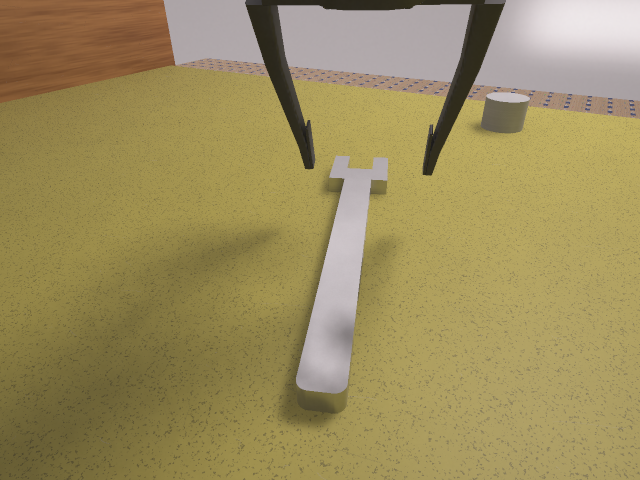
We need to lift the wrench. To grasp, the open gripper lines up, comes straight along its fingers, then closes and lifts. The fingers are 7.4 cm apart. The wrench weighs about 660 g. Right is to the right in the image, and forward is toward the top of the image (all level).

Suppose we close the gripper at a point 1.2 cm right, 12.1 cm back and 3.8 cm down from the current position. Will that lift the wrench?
No
